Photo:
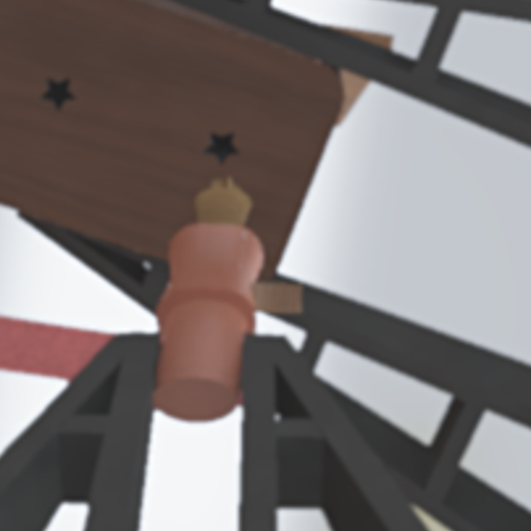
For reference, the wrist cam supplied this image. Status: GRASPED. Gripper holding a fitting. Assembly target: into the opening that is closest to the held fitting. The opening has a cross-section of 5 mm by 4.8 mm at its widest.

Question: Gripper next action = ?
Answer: Swing the fitting's rear end 4° toward the camera, pivoting on its tip. Turn it 19° clockwise, as seen from its rear end. Shift the fitting 0.0010 m left and 0.0030 m toward the camera. Then push it straight in.
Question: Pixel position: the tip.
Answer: (225, 187)
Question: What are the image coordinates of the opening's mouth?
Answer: (221, 146)
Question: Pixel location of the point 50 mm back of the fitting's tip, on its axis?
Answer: (200, 364)
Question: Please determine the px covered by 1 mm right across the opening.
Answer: 6.7
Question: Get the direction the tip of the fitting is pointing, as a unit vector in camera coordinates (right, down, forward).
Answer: [0.02, -0.47, 0.88]
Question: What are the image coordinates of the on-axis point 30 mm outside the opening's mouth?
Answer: (215, 216)
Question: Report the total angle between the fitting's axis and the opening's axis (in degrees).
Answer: 4°
